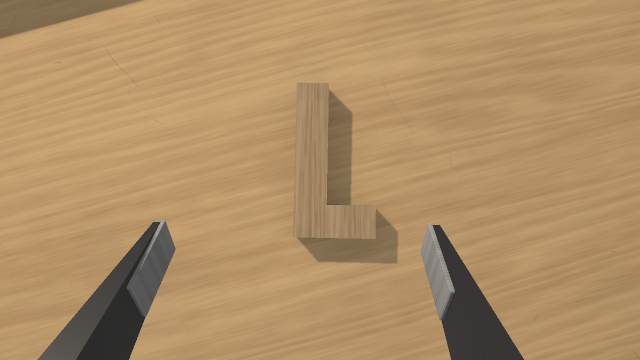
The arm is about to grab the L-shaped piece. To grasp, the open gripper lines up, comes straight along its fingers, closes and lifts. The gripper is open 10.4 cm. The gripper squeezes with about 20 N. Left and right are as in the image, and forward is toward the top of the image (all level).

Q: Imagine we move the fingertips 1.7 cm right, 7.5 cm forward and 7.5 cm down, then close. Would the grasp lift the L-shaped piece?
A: Yes.

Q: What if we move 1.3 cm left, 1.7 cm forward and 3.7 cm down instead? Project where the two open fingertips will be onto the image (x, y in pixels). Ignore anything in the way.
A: [176, 193] and [377, 195]

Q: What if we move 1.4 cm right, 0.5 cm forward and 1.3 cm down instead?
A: [213, 219] and [446, 222]

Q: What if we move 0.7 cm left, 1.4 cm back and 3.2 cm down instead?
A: [184, 255] and [391, 257]

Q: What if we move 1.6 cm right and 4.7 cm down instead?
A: [236, 225] and [427, 226]
